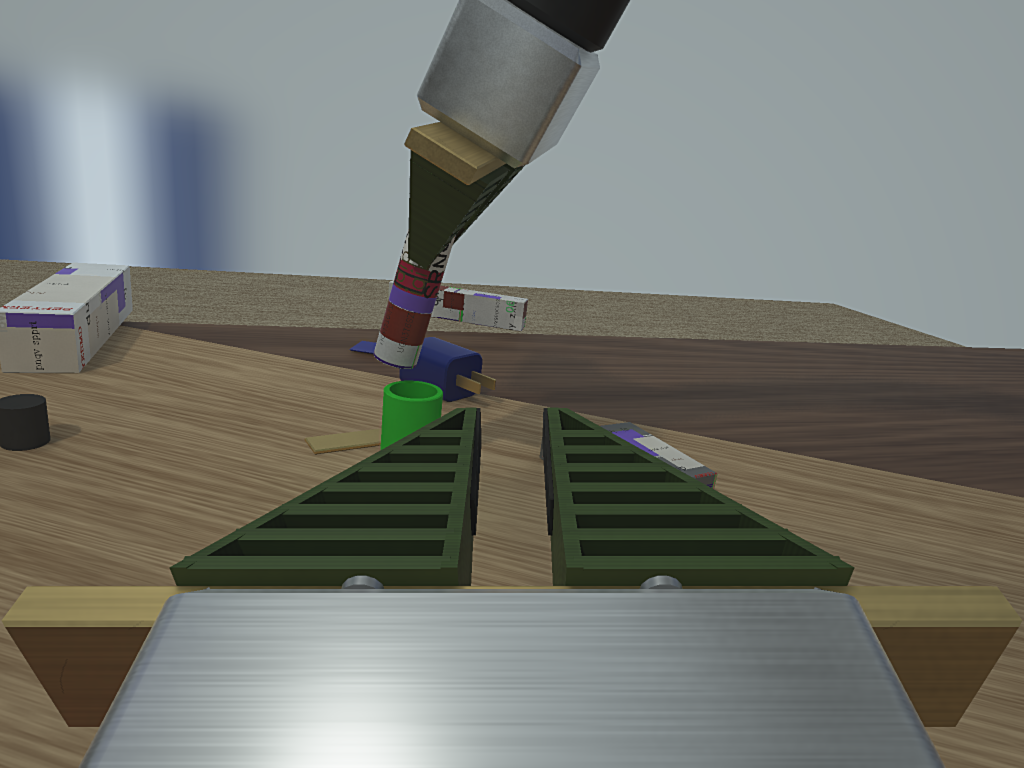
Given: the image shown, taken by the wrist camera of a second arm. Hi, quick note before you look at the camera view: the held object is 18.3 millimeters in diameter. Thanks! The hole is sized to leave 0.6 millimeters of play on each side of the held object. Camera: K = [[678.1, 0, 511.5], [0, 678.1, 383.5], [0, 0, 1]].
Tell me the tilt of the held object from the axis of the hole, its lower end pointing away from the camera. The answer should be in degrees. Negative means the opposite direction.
2
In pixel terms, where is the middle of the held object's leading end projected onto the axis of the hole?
(414, 371)
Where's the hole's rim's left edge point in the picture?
(389, 388)
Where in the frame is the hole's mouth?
(413, 390)
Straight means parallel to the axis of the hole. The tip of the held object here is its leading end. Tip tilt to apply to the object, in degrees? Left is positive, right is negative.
-12°
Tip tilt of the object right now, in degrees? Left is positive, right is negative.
+12°
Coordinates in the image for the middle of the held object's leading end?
(394, 360)
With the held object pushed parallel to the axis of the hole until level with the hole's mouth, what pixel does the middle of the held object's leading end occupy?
(393, 378)
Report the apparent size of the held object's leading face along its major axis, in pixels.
44
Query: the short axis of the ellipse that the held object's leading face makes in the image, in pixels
15
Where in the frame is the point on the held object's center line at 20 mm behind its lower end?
(407, 316)
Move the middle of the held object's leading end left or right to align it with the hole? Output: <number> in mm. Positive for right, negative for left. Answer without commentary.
8.4
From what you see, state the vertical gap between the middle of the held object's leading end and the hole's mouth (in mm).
8.0
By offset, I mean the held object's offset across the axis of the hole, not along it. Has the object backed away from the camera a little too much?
Yes
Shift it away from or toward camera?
Toward
